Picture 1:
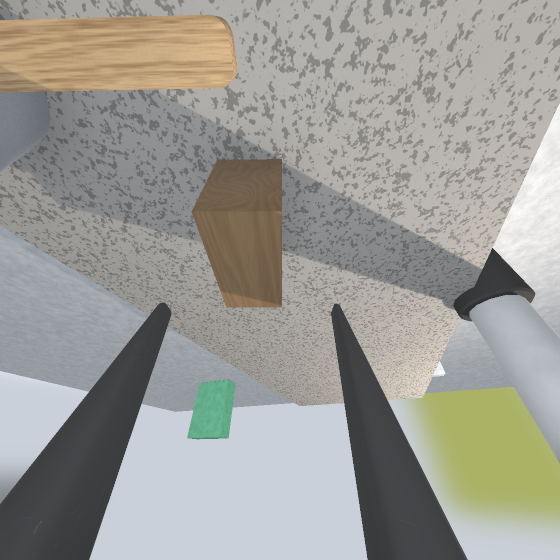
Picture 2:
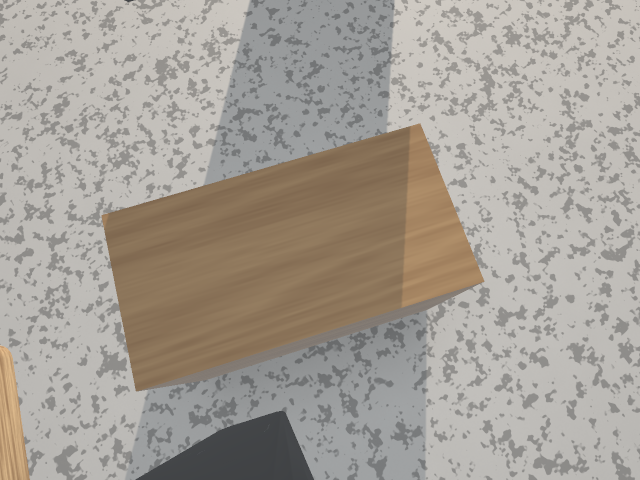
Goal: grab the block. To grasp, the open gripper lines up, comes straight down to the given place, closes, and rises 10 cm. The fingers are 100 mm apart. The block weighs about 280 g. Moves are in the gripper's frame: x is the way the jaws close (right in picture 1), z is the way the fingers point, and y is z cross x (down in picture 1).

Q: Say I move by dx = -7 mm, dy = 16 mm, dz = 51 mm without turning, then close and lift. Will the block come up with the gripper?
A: Yes.
